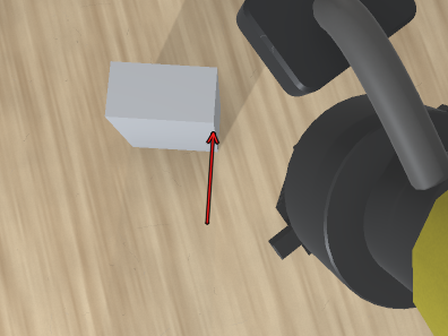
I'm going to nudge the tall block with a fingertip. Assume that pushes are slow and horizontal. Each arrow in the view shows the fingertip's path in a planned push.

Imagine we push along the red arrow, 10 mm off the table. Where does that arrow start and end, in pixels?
From (207, 223) to (213, 133)

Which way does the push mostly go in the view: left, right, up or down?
up

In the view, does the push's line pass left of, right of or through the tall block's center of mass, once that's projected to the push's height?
Right of it

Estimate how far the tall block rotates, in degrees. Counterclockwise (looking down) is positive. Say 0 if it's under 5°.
22
